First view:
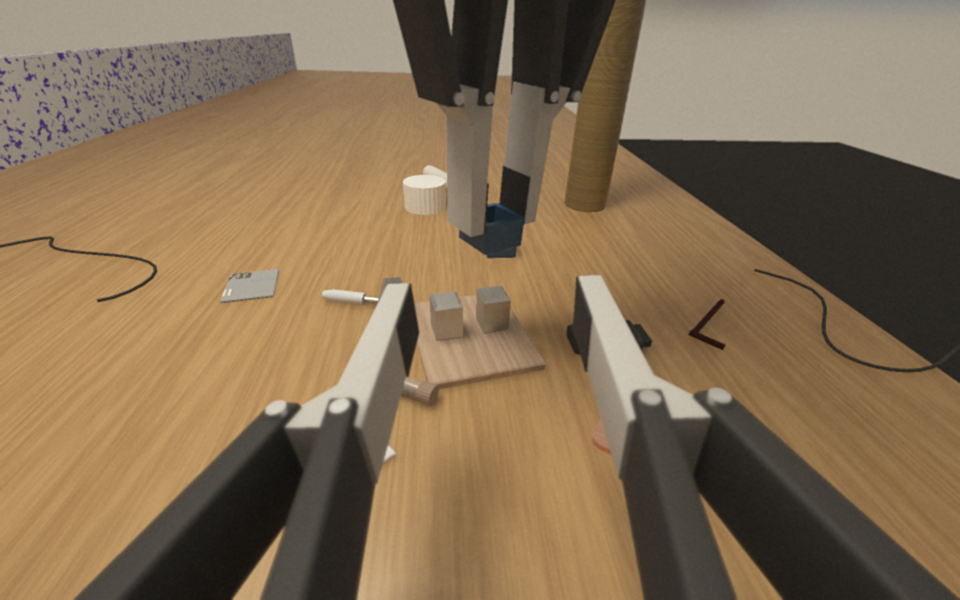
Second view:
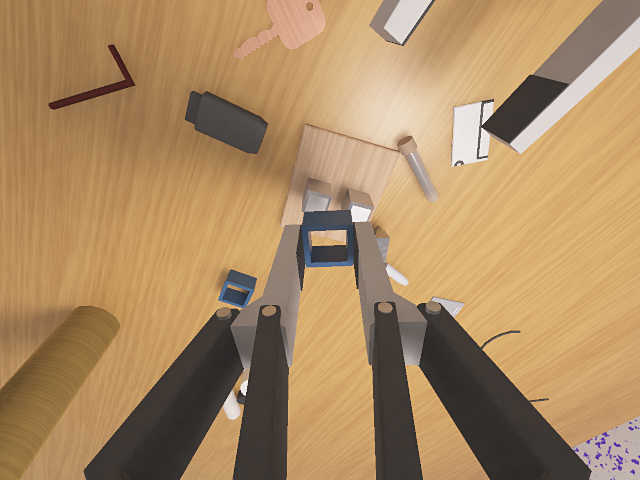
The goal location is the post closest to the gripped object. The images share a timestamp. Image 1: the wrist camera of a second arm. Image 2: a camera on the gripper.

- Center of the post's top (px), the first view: [493, 292]
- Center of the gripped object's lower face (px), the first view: [489, 241]
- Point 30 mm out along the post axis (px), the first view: [496, 247]
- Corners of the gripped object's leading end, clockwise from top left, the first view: [457, 237], [493, 228], [522, 245], [484, 255]
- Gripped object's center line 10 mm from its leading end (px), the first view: [491, 224]
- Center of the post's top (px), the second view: [316, 205]
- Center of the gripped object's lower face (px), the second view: [328, 230]
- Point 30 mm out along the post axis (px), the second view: [316, 228]
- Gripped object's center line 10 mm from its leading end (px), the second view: [328, 240]
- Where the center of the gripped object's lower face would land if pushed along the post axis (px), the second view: [326, 202]
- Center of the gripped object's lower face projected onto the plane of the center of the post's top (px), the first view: [487, 296]
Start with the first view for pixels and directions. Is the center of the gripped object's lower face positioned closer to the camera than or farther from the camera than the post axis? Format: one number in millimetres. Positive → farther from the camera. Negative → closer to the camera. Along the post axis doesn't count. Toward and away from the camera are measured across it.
-5.6
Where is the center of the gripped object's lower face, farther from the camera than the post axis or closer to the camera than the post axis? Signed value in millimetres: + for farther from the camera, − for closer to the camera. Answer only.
-5.6
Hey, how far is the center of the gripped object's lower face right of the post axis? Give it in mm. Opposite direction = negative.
-3.8
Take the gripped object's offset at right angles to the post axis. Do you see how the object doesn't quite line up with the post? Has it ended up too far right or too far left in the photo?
It's ended up too far left.
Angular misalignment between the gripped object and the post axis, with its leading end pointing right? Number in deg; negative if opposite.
-2
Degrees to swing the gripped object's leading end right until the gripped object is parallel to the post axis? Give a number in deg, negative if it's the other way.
2
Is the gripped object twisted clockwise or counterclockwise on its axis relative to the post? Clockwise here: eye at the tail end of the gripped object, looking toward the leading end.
Counterclockwise
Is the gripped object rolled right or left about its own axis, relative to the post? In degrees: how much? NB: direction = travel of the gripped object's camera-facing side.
20° right
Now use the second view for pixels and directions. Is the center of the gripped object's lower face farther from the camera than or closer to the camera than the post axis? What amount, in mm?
2.1 mm closer
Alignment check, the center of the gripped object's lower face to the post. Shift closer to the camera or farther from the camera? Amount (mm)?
2.1 mm farther
